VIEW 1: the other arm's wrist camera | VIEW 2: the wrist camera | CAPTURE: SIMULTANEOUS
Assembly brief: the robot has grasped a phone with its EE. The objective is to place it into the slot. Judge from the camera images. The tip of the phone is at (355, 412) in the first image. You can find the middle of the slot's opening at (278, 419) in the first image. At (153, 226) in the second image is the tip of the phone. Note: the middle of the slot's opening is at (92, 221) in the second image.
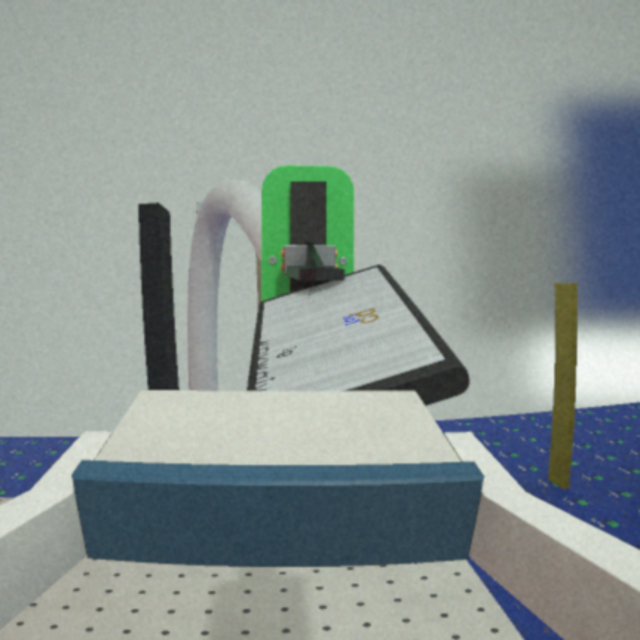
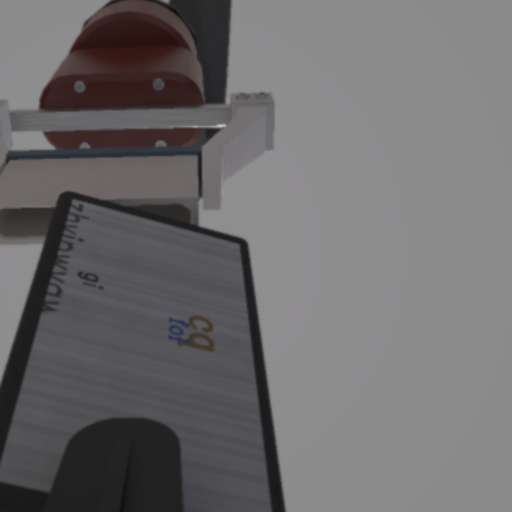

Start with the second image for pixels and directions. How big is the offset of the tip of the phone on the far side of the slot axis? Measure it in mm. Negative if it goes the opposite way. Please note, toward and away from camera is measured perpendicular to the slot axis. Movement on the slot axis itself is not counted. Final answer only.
-4
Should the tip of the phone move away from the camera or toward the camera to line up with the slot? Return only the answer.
away
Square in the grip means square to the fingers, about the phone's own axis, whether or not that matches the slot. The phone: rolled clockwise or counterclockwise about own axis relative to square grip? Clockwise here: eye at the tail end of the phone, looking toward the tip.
clockwise
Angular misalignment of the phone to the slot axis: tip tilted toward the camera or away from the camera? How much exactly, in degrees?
toward, 5°
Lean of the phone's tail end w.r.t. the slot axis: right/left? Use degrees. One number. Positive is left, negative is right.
-1
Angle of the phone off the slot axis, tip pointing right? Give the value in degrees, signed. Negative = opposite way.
-1
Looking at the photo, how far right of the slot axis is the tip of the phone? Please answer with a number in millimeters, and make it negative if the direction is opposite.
+19
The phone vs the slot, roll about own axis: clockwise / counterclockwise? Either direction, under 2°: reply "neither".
clockwise
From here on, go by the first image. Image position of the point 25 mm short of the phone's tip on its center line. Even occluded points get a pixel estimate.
(345, 372)
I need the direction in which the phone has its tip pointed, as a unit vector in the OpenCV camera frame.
[0.00, 0.37, -0.93]
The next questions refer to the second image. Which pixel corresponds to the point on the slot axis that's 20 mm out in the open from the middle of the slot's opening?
(84, 250)
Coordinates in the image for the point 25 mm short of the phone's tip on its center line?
(150, 270)
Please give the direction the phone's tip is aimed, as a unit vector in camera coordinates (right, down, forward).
[0.03, -0.51, 0.86]
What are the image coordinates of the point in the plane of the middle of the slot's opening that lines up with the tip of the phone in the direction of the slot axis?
(154, 221)
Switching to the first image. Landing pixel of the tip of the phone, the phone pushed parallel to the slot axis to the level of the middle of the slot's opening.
(357, 418)
